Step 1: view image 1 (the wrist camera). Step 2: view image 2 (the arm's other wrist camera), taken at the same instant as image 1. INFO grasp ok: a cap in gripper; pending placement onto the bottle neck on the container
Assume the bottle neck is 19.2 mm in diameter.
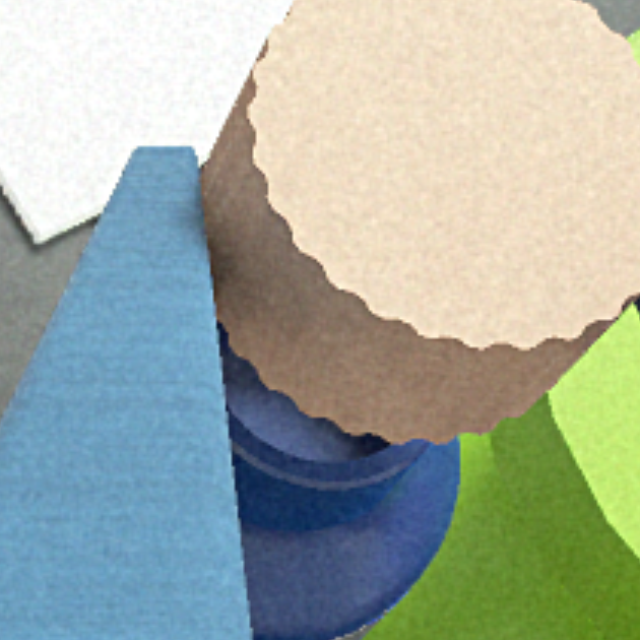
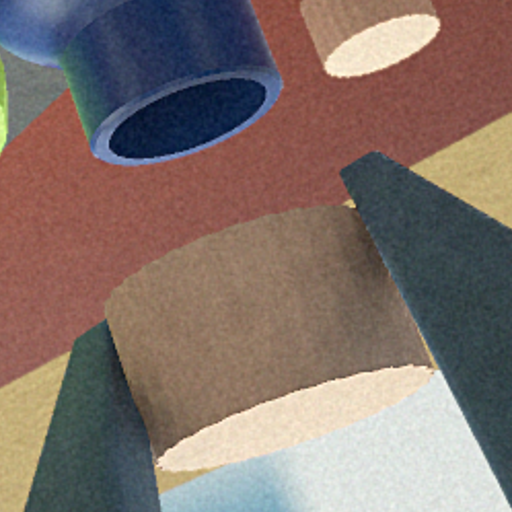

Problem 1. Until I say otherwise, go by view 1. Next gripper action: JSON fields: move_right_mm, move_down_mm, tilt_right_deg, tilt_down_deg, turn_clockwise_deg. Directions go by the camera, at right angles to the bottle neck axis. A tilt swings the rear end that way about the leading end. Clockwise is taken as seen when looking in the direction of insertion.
{"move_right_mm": -0.6, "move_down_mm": 0.9, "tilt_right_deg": 0, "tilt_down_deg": 0, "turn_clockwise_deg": 0}
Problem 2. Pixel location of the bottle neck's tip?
(319, 352)
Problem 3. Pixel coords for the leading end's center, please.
(391, 249)
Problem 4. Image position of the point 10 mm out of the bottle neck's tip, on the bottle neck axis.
(360, 293)
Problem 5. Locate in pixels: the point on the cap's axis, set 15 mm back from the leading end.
(467, 140)
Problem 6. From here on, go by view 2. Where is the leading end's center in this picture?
(237, 266)
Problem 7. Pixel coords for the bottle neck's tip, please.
(187, 120)
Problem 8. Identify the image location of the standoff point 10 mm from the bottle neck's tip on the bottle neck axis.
(222, 214)
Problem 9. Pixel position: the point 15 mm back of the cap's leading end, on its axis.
(294, 420)
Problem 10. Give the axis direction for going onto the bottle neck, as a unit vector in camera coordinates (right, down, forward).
[-0.28, -0.89, 0.35]
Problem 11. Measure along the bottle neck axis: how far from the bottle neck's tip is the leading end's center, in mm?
14.9 mm
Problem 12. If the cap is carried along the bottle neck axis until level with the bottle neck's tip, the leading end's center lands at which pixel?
(184, 125)
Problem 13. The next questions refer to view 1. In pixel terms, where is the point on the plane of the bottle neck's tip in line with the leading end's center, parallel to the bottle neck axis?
(327, 340)
